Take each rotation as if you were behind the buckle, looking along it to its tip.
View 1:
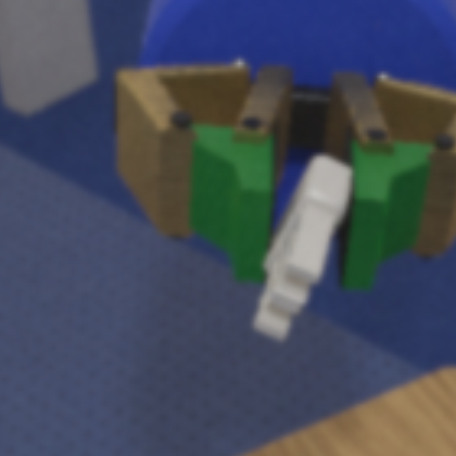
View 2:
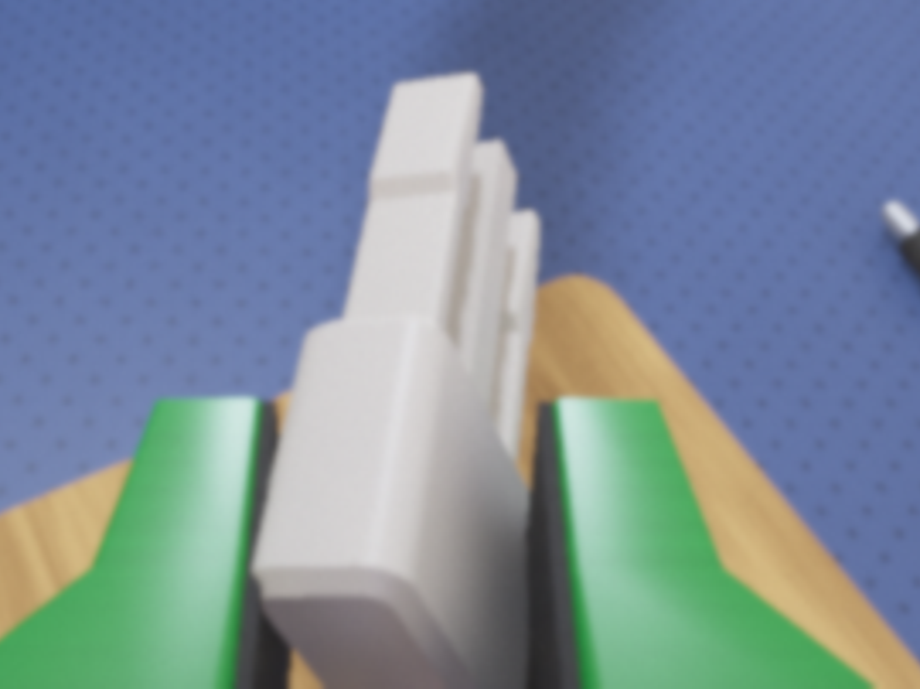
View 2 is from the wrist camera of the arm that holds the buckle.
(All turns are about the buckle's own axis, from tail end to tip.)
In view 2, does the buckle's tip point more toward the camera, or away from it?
away
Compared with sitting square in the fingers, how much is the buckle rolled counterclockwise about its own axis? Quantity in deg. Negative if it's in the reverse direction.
19
